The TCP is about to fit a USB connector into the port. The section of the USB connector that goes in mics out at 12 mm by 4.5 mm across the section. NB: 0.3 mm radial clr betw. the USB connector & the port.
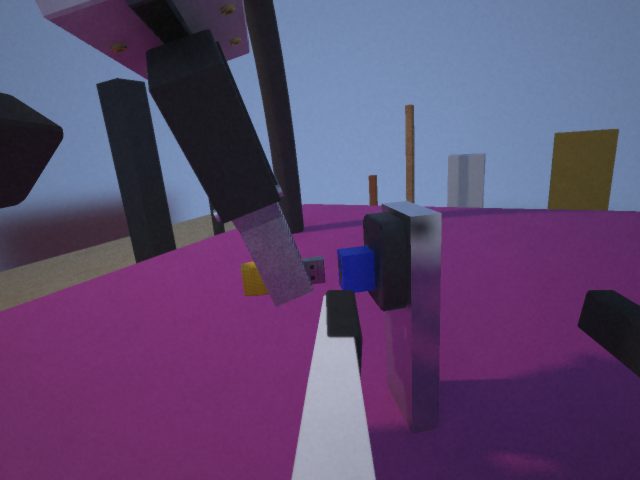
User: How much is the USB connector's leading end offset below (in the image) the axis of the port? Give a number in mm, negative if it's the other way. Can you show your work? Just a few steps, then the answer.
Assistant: Tip at (323, 269), port at (340, 271)
Gap along the axis ≈ 8.0 mm
Pushed straight in, it lands at (340, 267)
Its miss has a component of 4.4 px toward the top of the picture
Scale that way ≈ 2.12 px/mm
Offset = 4.4 / 2.12 = 2.1 mm
Final answer: -2.1

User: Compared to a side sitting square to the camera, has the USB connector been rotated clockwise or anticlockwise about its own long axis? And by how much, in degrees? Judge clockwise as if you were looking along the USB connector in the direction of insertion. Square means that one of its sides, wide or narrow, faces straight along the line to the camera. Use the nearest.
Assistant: clockwise, 21°

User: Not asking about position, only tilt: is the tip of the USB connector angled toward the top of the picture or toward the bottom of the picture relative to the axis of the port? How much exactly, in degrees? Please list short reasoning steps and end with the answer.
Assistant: Tip at (323, 269)
30 mm back along its center line: (259, 277)
If it were straight, that would be at (259, 277)
The difference has a component of 0.1 px toward the bottom of the picture
At about 2.2 px/mm, that's 0.1 / 2.2 = 0.0 mm
Its rear end leans asin(0.0 / 30) = 0° that way
Final answer: 0°

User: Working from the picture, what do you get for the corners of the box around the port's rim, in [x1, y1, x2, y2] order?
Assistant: [338, 257, 342, 285]

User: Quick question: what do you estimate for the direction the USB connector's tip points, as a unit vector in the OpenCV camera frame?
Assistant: [0.98, -0.11, 0.15]

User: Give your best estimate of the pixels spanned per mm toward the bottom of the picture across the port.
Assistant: 2.1

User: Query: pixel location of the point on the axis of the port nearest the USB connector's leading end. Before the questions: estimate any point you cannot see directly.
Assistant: (324, 273)
